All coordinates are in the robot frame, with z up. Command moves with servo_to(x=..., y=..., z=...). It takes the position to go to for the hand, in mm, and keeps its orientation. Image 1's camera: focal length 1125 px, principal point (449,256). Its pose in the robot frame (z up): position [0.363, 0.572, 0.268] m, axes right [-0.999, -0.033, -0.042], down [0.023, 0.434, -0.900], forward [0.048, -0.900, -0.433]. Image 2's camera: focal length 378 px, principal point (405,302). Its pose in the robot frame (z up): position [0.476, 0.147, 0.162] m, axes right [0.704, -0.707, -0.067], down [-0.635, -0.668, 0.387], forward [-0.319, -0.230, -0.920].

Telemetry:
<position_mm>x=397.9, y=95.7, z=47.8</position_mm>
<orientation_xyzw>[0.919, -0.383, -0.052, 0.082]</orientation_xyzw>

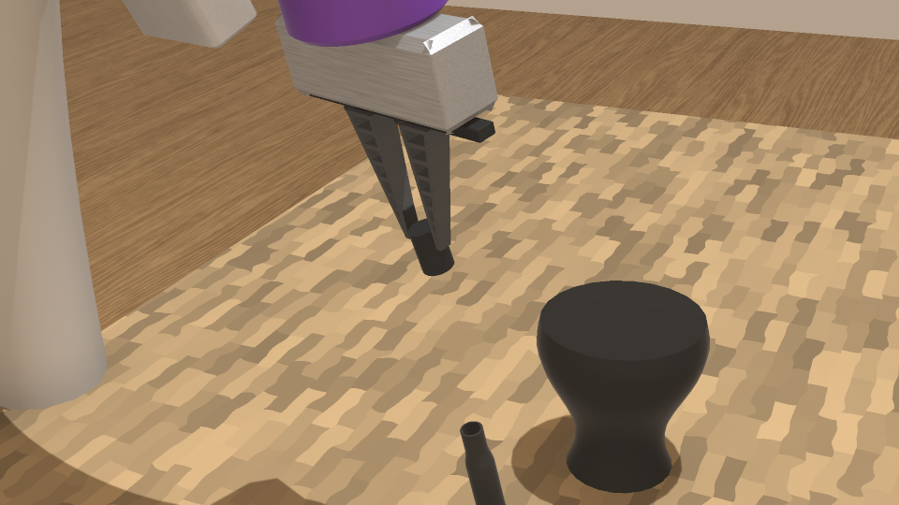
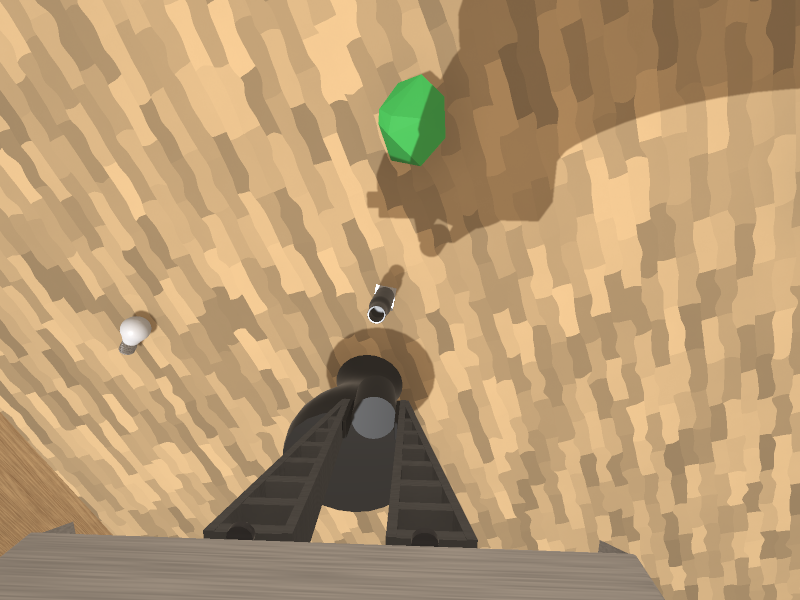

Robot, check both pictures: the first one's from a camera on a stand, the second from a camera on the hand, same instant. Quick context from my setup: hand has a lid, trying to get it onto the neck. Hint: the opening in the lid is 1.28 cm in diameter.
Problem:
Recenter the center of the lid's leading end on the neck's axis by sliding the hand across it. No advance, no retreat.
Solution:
servo_to(x=399.3, y=110.3, z=46.0)
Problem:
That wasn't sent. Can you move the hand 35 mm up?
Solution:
servo_to(x=397.9, y=95.7, z=82.8)
